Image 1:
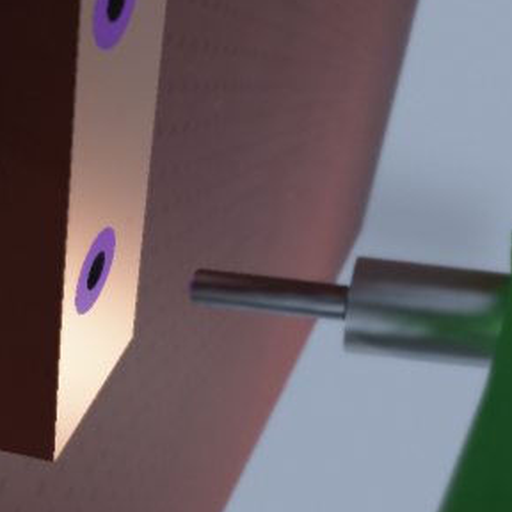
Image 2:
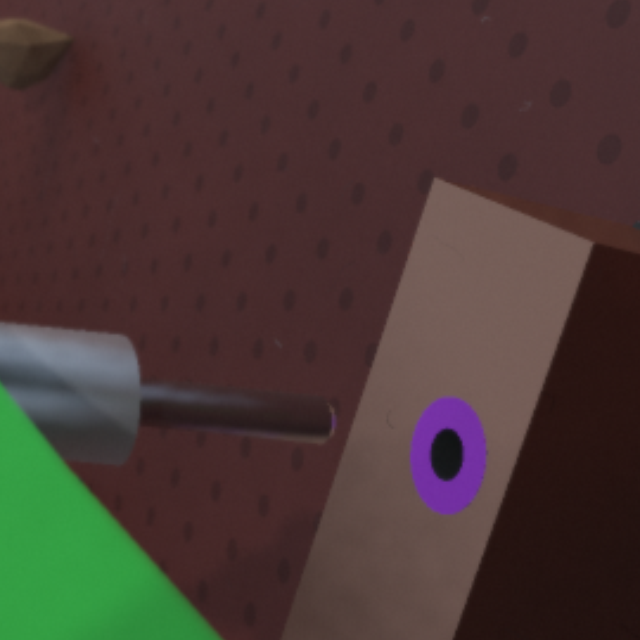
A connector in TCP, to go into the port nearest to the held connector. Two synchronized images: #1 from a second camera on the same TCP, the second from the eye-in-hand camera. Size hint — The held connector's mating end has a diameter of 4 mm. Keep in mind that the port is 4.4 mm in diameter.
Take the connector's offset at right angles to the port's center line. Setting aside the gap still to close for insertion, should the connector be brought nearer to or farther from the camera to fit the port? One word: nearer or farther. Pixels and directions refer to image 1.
nearer

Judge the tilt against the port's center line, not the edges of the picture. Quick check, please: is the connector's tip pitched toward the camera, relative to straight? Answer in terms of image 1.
No

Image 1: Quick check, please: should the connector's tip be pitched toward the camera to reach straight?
Yes

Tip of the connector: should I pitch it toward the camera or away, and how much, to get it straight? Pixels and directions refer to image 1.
Toward, 4°

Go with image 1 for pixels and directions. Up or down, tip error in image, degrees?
Down 7°

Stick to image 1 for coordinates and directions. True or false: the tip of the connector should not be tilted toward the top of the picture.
False

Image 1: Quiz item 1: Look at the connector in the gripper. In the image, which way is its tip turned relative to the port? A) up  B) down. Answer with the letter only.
B

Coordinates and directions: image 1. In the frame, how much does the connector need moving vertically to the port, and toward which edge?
0.7 mm, toward the bottom edge

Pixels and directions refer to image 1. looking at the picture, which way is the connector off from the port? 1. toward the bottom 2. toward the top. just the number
2
